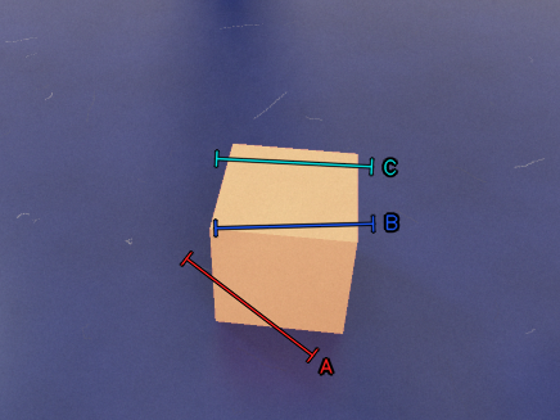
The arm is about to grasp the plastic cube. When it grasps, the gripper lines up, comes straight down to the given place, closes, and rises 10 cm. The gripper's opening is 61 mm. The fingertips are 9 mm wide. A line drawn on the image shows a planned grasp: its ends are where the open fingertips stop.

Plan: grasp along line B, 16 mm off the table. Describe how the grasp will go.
It's held firmly, and lifts cleanly.
